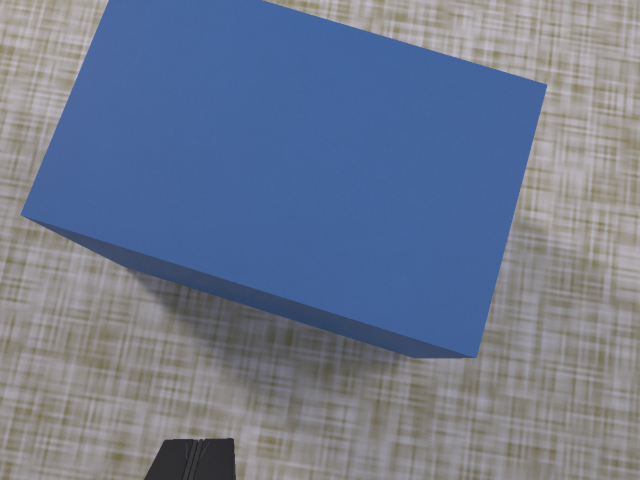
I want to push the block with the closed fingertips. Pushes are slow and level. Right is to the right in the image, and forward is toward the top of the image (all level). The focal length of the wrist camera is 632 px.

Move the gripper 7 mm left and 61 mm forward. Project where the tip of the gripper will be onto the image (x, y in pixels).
(181, 220)

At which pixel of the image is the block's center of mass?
(294, 193)

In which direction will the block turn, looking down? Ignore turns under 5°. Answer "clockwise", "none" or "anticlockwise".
clockwise

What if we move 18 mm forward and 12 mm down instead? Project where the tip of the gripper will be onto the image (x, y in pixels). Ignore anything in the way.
(210, 387)

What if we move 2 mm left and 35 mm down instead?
(214, 447)

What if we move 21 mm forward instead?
(203, 380)
